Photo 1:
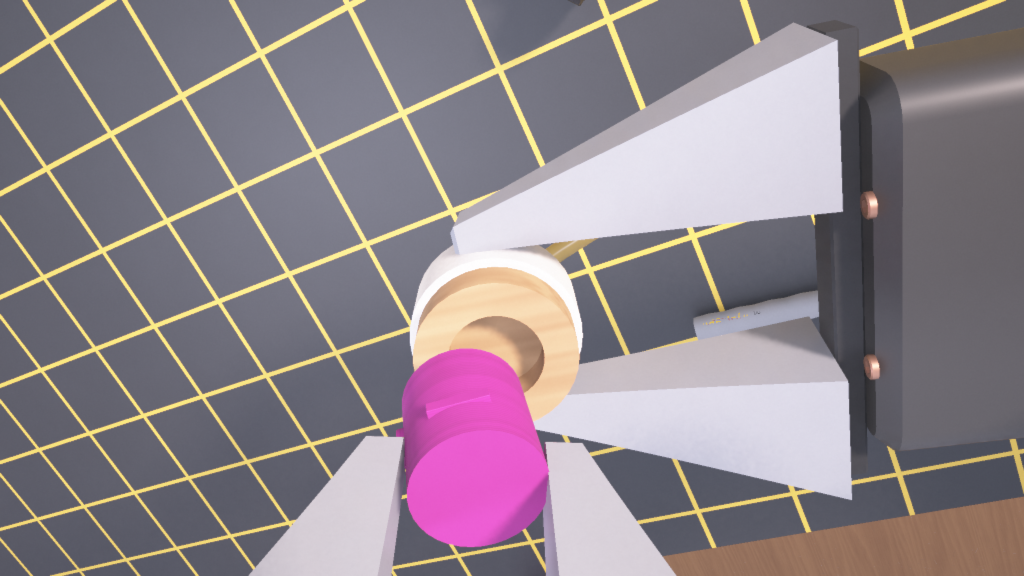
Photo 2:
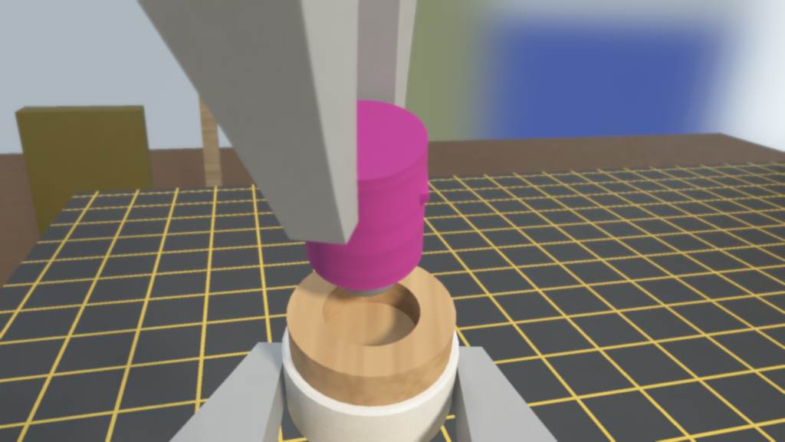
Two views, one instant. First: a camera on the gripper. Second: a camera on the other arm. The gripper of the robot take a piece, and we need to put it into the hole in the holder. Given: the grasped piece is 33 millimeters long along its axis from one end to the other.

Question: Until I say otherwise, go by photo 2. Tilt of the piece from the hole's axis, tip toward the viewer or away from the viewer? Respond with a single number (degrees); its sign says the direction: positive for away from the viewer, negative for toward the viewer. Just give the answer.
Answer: 7.7
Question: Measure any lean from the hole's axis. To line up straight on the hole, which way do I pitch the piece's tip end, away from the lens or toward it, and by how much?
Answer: Toward the lens, 7.7°
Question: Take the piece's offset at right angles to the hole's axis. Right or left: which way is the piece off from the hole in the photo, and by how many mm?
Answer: Left, 1.3 mm
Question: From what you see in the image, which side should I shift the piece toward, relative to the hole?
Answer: The right
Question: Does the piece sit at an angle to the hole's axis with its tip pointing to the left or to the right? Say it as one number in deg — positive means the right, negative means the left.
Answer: 2.4
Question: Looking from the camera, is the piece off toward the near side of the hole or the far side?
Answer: Far side
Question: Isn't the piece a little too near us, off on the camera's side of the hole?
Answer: No
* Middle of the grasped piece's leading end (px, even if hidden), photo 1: (459, 381)
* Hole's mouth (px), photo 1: (496, 359)
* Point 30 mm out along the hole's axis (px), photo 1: (496, 451)
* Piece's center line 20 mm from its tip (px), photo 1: (470, 442)
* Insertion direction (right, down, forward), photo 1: [-0.02, -0.40, 0.92]
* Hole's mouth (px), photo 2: (371, 309)
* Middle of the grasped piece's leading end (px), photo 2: (366, 270)
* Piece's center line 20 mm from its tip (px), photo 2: (362, 195)
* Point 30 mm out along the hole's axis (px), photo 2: (375, 176)
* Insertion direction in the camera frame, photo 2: [-0.04, 0.81, 0.58]
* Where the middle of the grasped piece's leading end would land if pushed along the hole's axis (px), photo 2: (365, 282)
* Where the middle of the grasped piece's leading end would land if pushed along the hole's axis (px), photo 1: (459, 372)
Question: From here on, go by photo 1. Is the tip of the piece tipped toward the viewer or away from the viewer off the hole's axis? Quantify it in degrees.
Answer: Toward, 0.4 deg
